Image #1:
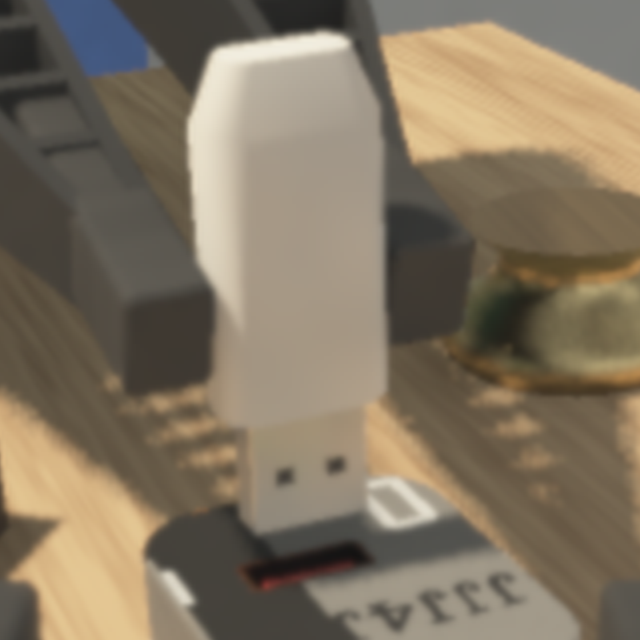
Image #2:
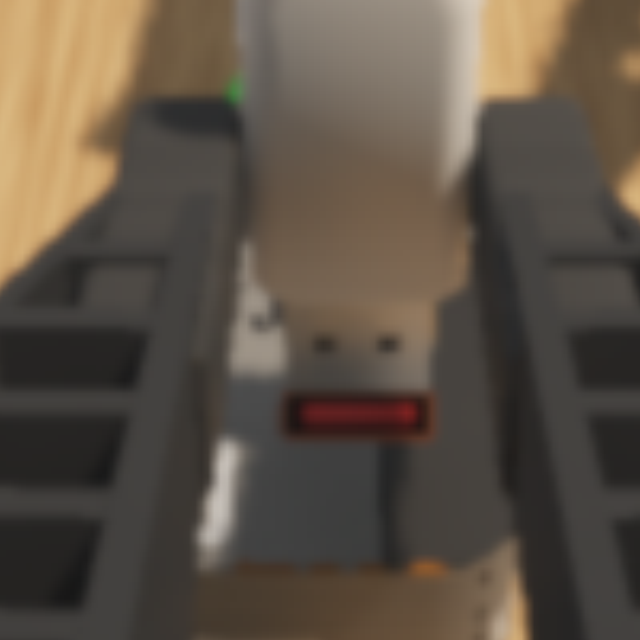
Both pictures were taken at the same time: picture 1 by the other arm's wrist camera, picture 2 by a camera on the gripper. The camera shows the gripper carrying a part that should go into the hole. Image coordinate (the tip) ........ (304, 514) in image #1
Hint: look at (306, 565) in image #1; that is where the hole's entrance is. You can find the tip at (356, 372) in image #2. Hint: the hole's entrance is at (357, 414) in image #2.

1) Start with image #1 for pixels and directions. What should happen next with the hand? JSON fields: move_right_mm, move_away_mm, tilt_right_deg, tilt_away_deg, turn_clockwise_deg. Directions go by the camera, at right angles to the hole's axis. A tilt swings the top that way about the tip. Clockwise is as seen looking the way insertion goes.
{"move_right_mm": 0.0, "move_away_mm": -0.2, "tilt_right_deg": 0, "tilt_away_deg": 0, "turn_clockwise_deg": 0}
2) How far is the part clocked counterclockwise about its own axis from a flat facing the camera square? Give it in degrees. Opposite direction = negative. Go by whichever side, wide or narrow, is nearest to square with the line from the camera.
+21
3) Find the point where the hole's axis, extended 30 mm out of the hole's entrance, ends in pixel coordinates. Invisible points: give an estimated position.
(293, 278)
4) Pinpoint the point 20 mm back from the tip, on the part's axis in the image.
(294, 323)
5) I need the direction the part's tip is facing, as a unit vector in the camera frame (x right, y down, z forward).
[0.04, 0.85, 0.52]
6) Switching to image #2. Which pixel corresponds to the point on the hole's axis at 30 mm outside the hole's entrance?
(358, 149)
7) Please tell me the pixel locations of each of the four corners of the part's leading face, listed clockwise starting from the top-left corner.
(286, 352), (427, 352), (428, 392), (284, 391)
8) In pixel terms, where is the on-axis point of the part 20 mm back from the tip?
(357, 194)
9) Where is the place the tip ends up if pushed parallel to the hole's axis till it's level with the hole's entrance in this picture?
(356, 416)
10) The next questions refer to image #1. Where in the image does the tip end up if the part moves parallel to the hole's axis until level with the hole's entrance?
(306, 564)
